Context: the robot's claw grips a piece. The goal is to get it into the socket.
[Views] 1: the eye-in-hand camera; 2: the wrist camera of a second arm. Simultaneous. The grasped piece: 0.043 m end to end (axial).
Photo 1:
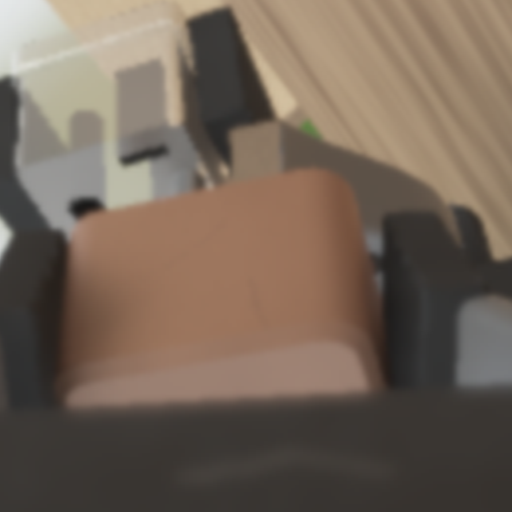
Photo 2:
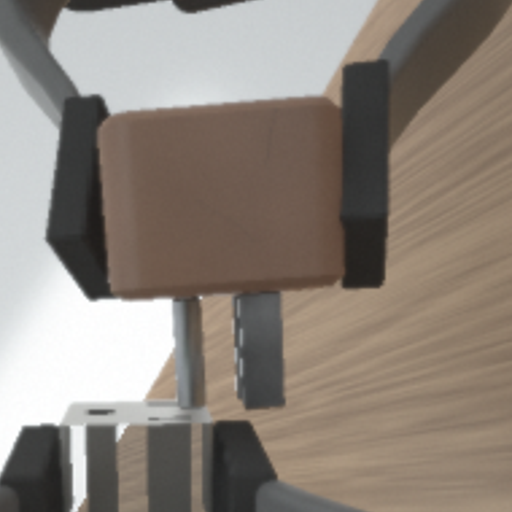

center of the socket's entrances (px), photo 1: (126, 197)
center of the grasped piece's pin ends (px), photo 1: (231, 170)
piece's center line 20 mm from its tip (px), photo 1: (233, 281)
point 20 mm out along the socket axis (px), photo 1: (130, 312)
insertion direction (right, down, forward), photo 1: [-0.10, -0.77, 0.63]
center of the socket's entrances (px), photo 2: (136, 411)
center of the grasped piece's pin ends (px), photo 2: (228, 406)
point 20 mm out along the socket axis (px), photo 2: (134, 285)
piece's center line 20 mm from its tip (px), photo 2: (221, 280)
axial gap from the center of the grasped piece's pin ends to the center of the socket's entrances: 0.6 mm
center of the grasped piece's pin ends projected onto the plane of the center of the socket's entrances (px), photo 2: (228, 409)
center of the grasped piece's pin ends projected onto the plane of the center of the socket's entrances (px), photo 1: (230, 167)
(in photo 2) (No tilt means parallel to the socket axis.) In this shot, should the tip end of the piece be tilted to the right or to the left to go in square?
It should be tilted to the left.
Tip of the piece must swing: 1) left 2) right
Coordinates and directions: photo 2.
1
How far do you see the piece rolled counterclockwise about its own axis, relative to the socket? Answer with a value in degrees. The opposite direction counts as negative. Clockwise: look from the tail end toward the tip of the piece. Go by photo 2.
-2.9
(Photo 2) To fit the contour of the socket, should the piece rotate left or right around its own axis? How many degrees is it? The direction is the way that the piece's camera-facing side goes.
2.9 deg right
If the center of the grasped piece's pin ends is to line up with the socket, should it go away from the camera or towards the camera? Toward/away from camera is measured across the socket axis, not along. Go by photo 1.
away
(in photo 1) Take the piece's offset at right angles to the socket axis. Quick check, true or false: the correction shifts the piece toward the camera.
False
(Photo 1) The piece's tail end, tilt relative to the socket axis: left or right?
left
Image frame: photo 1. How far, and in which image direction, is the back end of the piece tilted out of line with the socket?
4.0° to the left
